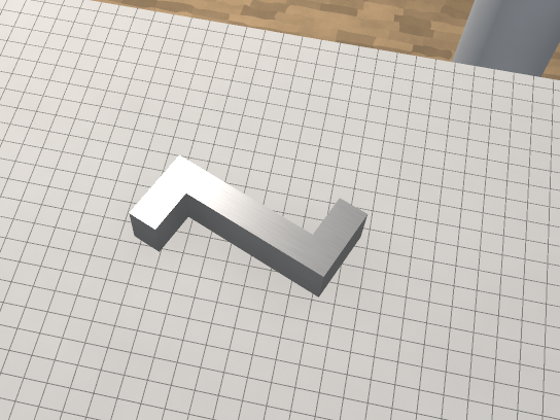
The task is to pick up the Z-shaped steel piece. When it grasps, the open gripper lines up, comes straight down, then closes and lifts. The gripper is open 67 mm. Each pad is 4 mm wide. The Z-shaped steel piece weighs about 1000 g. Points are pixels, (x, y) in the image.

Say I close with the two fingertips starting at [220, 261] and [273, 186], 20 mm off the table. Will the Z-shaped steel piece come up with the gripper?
Yes.
